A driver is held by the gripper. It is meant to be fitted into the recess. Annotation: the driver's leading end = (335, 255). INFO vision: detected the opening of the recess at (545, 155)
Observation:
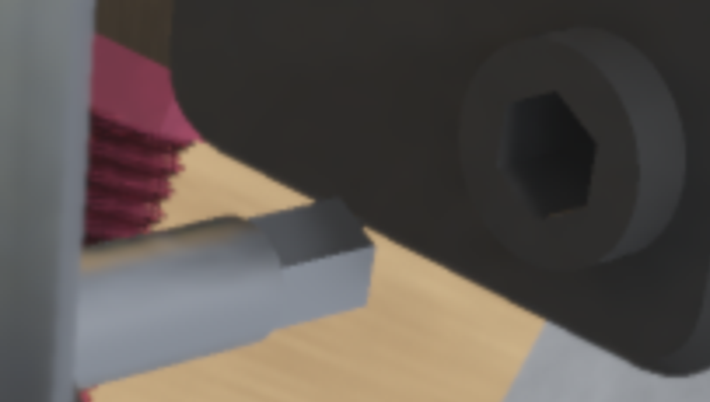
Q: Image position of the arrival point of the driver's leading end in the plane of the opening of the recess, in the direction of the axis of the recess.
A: (438, 226)
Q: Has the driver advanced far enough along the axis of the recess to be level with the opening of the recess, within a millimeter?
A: no
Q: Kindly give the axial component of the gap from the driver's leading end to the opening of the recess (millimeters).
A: 10
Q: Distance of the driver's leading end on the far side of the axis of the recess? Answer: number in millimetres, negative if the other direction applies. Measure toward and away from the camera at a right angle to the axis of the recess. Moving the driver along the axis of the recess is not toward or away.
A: 12
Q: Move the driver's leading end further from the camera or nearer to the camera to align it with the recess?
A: nearer
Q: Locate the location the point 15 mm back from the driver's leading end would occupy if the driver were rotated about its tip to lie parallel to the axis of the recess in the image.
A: (175, 302)
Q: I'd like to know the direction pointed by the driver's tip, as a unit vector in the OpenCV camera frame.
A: [0.81, -0.20, 0.55]
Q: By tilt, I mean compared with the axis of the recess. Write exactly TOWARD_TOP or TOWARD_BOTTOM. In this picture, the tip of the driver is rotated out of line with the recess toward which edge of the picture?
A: TOWARD_BOTTOM
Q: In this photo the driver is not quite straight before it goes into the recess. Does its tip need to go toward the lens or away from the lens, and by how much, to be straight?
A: Toward the lens, 5°
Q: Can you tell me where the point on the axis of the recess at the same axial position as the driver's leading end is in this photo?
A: (439, 185)
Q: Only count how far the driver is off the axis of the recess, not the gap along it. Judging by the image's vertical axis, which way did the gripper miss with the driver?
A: Down
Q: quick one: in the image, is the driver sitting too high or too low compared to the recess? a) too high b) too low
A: b
